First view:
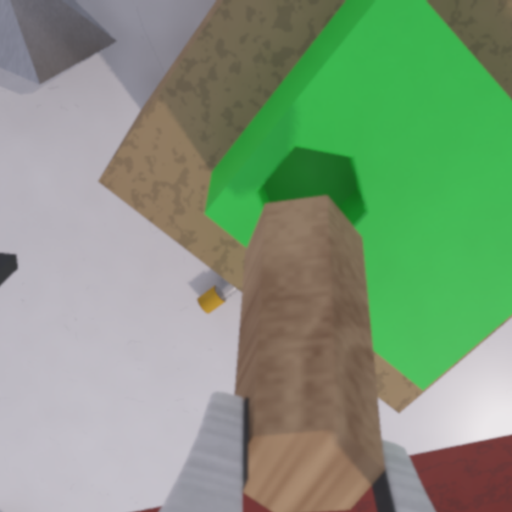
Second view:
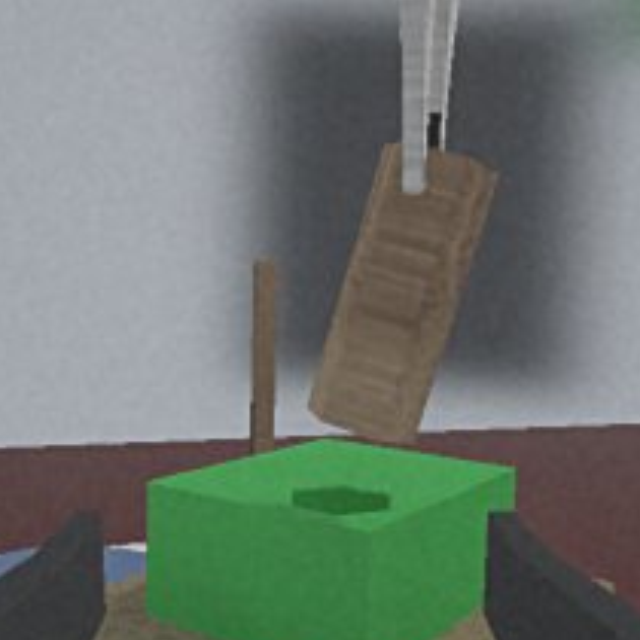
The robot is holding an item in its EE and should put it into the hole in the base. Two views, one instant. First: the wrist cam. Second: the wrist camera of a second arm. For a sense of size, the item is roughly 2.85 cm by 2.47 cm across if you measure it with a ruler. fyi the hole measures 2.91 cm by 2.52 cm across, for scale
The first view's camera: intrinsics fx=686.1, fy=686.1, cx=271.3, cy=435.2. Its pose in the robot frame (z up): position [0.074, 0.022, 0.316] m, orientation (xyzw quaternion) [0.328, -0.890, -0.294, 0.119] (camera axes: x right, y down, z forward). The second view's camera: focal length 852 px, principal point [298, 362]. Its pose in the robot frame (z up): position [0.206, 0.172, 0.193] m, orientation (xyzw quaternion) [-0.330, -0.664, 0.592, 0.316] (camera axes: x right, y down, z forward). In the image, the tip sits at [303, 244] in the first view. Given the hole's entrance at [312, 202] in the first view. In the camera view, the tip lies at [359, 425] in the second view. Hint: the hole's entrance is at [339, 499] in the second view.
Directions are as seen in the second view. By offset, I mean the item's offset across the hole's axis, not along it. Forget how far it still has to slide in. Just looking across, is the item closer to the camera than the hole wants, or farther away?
closer
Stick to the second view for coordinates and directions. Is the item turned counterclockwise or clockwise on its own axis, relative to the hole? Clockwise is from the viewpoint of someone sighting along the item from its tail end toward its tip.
counterclockwise
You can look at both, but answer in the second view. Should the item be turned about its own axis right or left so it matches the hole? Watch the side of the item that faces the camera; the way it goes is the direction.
left
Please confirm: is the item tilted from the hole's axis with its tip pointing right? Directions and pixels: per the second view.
no
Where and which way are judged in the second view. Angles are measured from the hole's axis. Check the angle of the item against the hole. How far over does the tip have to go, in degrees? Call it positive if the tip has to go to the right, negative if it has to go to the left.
+15°
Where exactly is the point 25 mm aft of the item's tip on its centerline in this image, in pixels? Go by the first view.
[303, 314]
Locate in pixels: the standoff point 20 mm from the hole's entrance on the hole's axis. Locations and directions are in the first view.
[318, 229]
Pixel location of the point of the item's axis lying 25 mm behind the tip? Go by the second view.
[388, 329]
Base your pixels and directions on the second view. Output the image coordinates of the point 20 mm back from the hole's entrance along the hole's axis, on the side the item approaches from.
[342, 421]
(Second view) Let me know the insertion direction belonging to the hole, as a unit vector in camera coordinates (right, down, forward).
[-0.03, 0.99, 0.10]
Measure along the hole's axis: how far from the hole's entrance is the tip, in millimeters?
19.7 mm
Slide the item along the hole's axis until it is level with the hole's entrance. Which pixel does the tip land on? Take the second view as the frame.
[356, 502]
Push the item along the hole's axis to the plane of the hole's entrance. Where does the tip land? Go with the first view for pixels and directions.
[298, 216]
